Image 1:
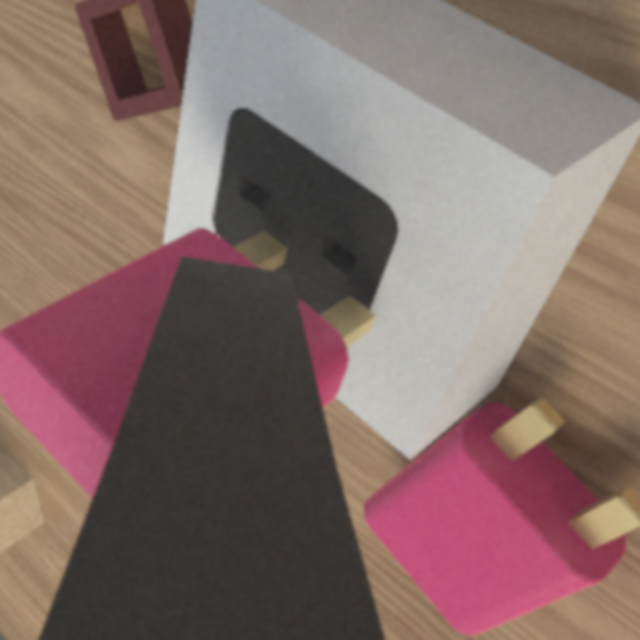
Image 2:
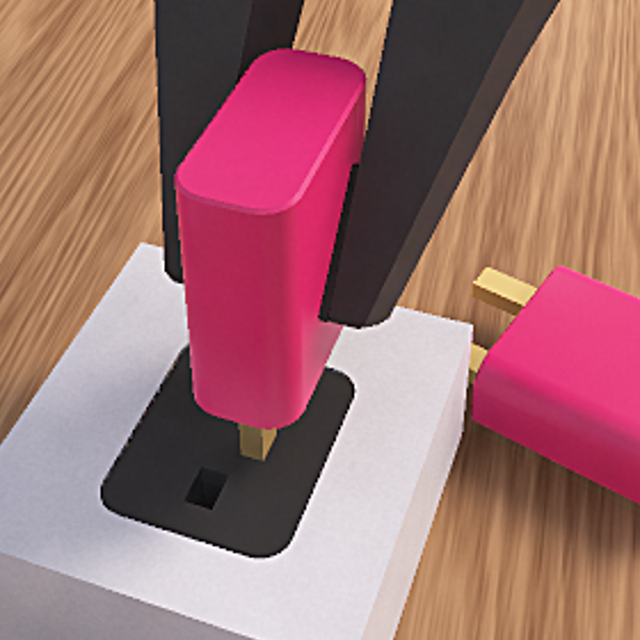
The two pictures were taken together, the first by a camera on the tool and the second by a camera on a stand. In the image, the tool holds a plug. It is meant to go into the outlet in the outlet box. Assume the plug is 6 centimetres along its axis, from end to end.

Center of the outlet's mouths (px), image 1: (294, 224)
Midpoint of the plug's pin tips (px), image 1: (317, 278)
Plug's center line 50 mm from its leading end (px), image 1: (112, 404)
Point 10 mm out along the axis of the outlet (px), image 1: (258, 244)
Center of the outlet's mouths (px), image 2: (232, 437)
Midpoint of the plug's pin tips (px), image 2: (282, 398)
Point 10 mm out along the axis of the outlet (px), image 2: (229, 398)
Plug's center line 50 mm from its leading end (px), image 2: (276, 173)
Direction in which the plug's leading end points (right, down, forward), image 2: [0.02, 0.80, 0.60]
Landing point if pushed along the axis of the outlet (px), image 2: (282, 406)
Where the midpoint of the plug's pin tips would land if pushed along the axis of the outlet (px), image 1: (324, 273)
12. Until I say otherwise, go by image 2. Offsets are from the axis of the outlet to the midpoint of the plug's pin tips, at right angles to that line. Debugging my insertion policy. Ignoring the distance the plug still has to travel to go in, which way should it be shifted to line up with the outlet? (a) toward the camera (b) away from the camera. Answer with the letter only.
a
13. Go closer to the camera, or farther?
Closer.
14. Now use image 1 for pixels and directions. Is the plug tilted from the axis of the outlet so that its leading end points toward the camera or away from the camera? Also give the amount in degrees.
0°
